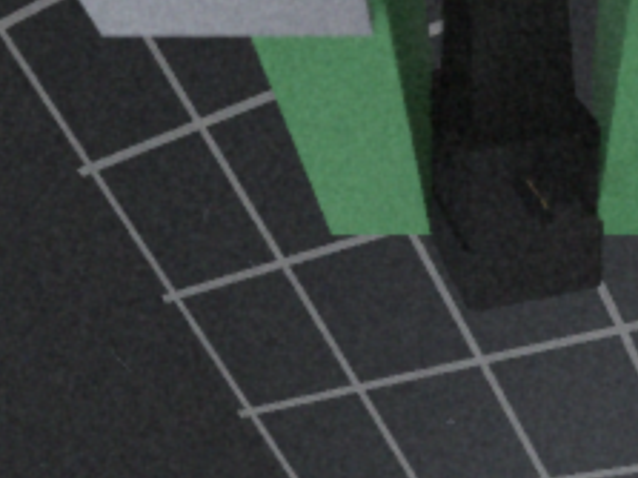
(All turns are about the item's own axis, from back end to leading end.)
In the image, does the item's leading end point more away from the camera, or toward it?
Away
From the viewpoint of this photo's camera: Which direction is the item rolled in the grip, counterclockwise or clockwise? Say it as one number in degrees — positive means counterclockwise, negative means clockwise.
+18
